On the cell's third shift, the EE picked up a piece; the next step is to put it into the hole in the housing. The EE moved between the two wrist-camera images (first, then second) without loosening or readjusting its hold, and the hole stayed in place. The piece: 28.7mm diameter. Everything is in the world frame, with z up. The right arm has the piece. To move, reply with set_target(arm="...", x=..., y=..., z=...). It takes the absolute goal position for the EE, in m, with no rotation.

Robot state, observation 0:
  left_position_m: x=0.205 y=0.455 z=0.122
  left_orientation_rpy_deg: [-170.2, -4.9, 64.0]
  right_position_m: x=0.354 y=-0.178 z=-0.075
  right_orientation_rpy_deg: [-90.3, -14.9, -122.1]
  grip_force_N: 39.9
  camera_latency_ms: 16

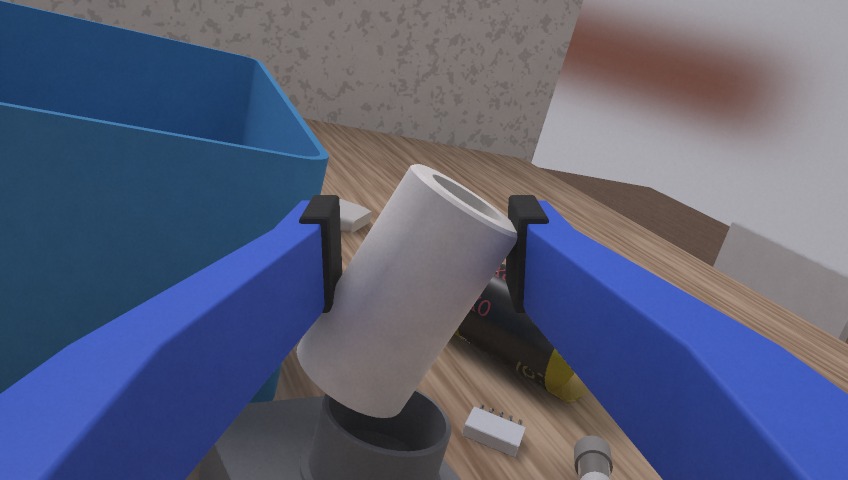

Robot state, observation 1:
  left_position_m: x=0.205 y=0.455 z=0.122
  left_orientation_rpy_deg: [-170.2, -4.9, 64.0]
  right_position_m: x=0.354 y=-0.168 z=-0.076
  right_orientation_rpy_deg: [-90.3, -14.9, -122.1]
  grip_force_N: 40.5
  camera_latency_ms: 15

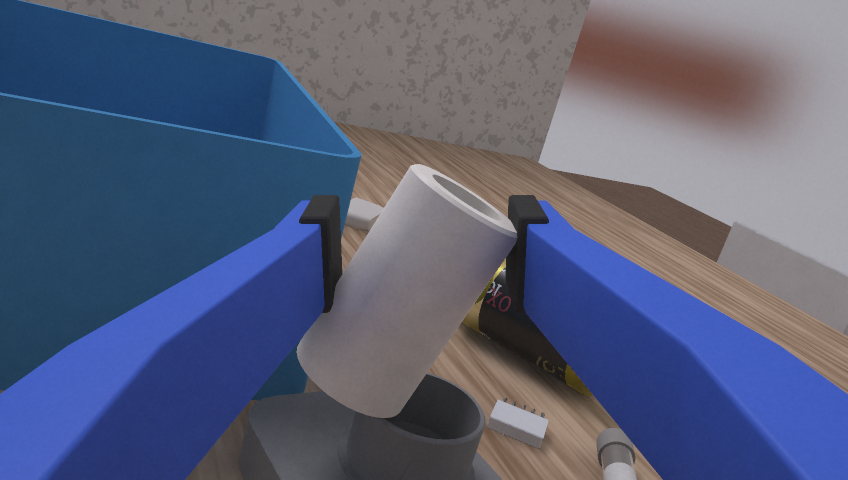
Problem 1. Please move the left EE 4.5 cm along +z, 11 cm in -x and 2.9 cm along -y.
set_target(arm="left", x=0.095, y=0.426, z=0.167)
